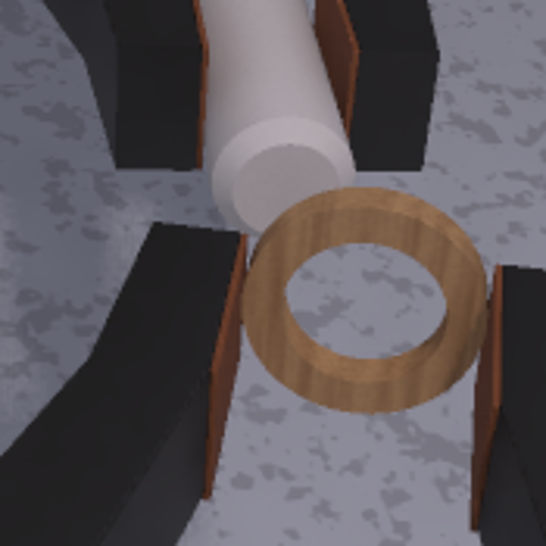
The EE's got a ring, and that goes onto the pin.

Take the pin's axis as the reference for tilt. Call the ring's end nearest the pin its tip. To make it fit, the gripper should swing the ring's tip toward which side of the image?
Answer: Left

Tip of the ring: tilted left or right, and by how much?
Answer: Right by 12.5°

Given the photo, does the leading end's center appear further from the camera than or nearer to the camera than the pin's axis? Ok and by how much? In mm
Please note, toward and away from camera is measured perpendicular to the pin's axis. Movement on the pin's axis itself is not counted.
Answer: Further, 3 mm

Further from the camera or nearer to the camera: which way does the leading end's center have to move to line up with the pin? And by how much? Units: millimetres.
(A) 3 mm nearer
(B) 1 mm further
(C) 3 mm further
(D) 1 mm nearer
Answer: A

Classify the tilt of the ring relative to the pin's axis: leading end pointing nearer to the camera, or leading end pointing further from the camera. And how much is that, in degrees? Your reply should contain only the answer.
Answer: Further, 6.5°

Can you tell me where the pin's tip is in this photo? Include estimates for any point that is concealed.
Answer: [286, 191]

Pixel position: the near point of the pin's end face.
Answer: [273, 146]

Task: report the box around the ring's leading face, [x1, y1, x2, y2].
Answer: [246, 185, 488, 390]

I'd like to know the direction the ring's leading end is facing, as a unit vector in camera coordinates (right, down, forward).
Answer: [0.06, -0.63, 0.77]

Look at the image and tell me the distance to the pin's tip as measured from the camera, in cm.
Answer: 19.7 cm

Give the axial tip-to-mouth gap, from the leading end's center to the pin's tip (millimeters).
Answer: 16 mm

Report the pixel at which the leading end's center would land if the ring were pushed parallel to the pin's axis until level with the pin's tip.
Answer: [341, 202]
